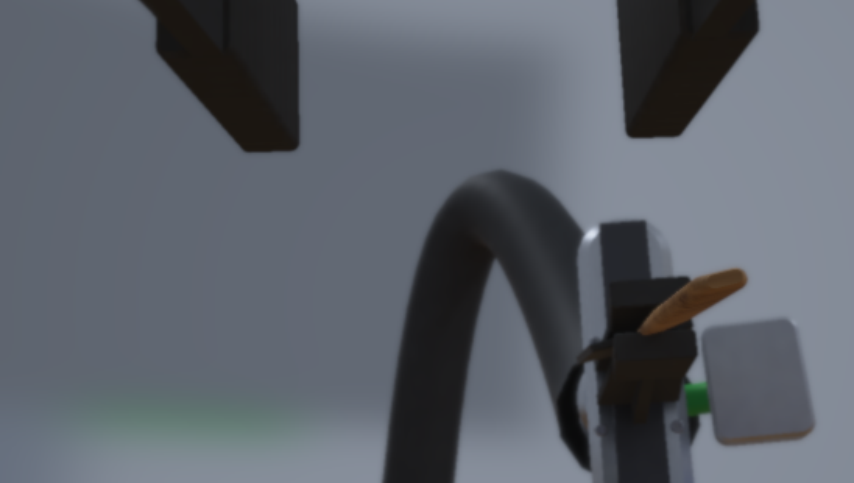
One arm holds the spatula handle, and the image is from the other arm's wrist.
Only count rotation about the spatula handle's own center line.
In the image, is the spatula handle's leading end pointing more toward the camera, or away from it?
Toward
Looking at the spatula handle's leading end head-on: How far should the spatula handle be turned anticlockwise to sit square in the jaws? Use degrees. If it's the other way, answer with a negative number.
-12.1
